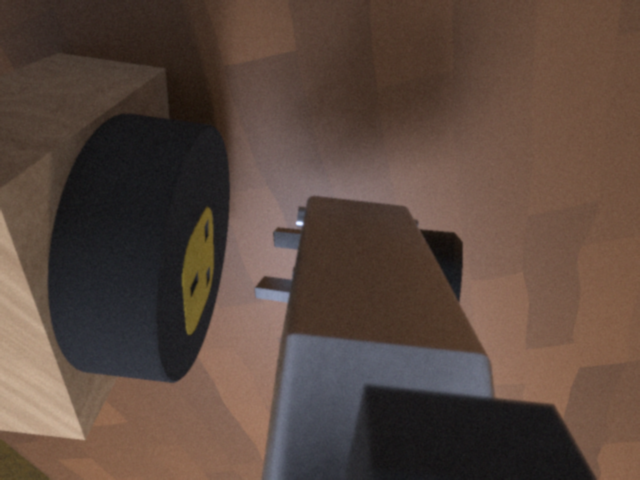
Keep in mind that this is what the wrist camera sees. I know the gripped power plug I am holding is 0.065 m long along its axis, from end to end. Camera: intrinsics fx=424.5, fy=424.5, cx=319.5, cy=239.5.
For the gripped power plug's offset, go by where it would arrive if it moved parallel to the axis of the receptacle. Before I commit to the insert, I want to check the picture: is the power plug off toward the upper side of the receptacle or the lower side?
It's off toward the upper side in the picture.
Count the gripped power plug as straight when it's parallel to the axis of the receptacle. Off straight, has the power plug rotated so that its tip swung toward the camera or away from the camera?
Away from the camera
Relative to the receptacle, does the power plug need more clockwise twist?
No.
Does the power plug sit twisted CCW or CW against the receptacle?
It sits twisted 9° CW.
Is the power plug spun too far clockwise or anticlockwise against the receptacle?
clockwise
